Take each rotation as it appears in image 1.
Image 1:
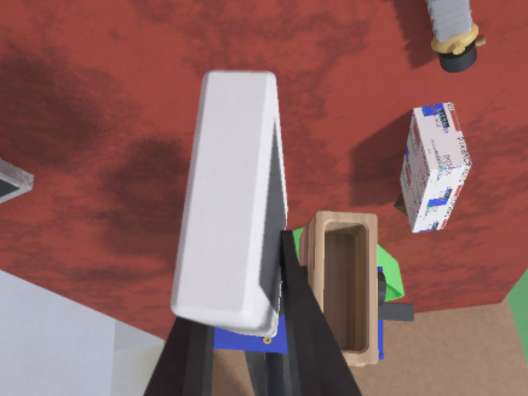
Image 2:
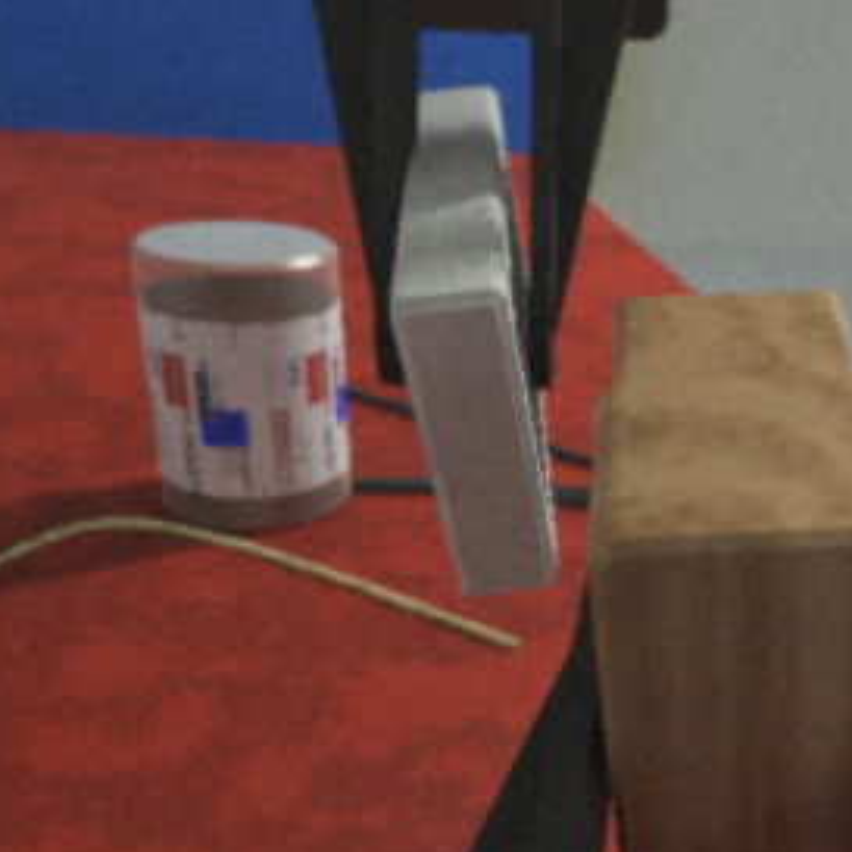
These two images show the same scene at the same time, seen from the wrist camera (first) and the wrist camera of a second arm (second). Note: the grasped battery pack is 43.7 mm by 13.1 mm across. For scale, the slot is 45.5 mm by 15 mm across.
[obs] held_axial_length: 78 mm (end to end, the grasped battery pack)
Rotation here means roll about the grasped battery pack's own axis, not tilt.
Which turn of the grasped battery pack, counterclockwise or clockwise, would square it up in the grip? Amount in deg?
counterclockwise, 7°
